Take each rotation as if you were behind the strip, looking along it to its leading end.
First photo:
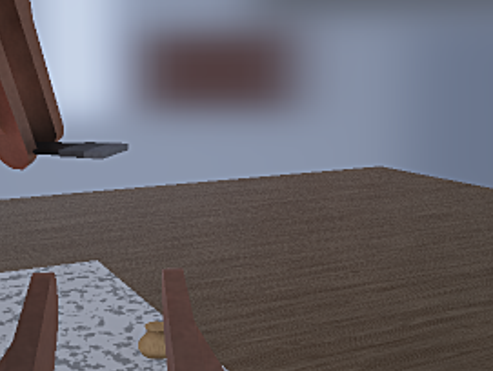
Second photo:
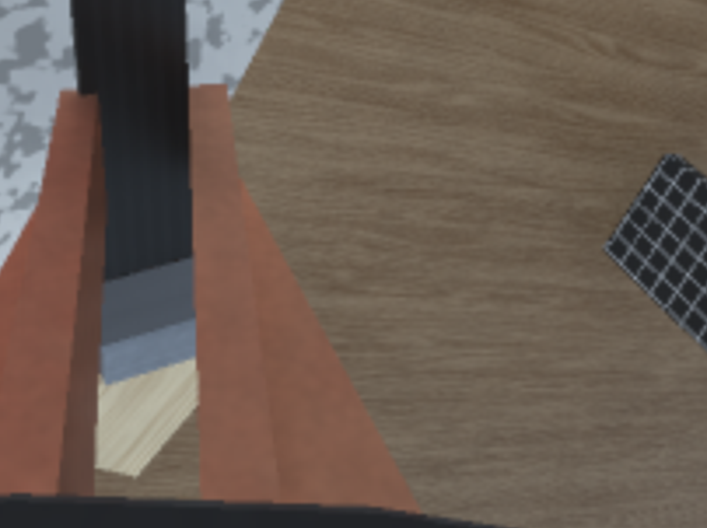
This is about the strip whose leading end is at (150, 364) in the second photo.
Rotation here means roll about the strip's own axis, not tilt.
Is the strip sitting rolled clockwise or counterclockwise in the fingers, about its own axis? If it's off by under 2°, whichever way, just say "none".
counterclockwise
